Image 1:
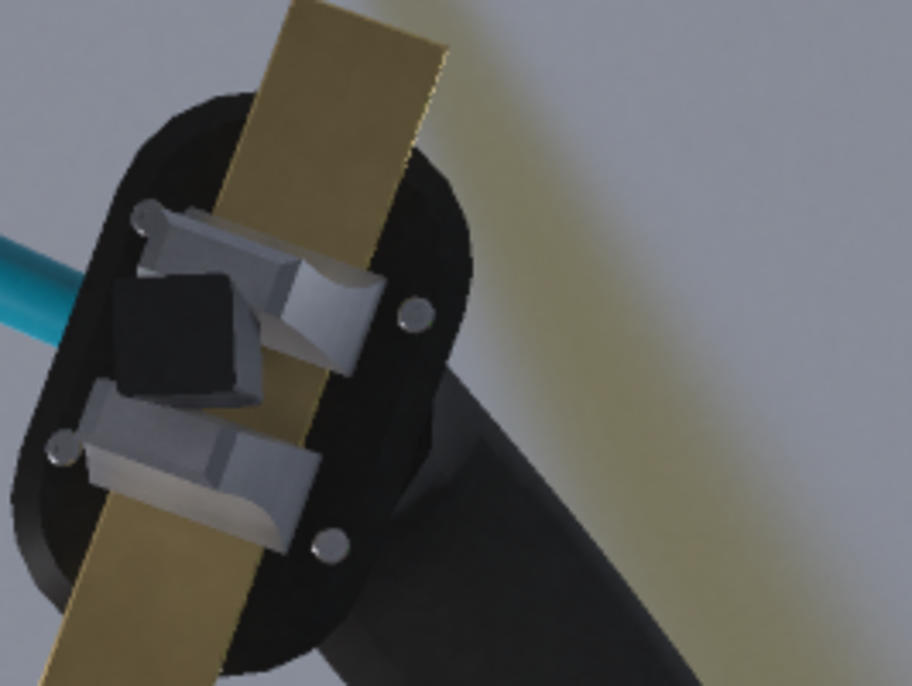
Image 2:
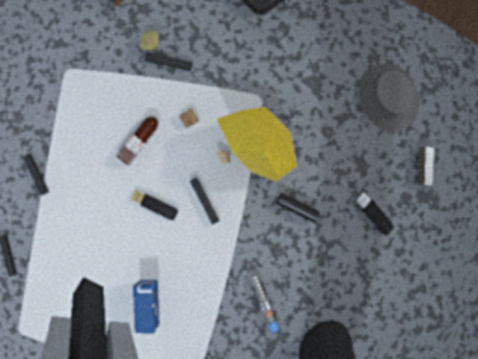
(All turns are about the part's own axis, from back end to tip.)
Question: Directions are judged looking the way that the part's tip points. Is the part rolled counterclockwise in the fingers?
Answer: No

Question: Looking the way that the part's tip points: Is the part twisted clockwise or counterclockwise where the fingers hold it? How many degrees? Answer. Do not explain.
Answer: Clockwise, 23°

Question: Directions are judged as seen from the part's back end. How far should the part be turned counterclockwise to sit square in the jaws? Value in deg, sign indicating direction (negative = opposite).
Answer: 23

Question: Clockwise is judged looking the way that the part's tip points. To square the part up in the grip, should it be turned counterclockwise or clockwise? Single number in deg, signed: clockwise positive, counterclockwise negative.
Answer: -23
